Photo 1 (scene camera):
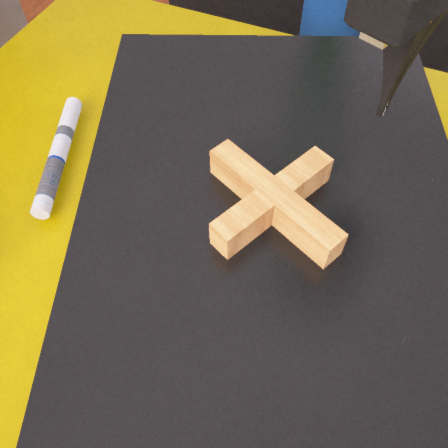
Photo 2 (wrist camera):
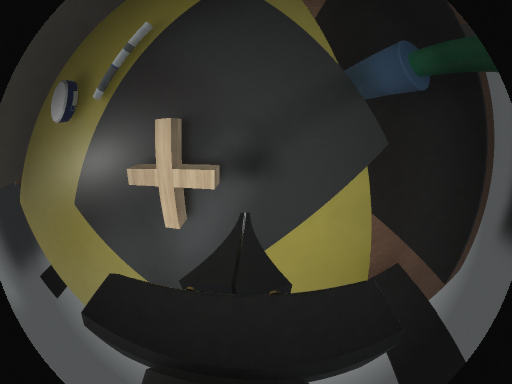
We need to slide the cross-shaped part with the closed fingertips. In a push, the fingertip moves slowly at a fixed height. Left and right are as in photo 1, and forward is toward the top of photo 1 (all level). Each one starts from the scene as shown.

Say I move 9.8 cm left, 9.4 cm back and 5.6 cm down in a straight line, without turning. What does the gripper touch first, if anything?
The cross-shaped part

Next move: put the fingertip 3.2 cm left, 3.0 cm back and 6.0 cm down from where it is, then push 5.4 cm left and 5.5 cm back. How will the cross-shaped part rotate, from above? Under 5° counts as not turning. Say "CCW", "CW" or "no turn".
CW

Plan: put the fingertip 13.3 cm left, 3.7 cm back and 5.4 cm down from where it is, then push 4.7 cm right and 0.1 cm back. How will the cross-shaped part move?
It slides, and turns clockwise by about 20° (seen from above).

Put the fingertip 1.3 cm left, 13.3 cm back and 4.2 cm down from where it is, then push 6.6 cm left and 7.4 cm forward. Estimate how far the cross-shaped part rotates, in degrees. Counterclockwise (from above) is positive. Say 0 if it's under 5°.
0

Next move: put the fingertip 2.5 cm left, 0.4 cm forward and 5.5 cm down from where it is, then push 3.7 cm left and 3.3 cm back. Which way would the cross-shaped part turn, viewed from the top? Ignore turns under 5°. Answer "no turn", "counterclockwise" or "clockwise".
no turn

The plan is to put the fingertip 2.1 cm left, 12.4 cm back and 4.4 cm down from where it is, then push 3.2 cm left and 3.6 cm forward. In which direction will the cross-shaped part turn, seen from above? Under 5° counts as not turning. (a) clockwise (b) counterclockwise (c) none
c

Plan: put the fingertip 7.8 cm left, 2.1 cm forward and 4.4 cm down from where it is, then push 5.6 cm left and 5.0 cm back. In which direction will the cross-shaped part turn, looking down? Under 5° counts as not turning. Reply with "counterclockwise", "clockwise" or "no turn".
counterclockwise

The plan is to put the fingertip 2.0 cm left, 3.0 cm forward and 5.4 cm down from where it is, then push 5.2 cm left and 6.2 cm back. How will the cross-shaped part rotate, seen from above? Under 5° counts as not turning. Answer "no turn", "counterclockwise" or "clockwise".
no turn

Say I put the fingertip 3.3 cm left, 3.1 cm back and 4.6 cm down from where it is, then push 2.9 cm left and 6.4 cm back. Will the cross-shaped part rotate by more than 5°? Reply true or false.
true
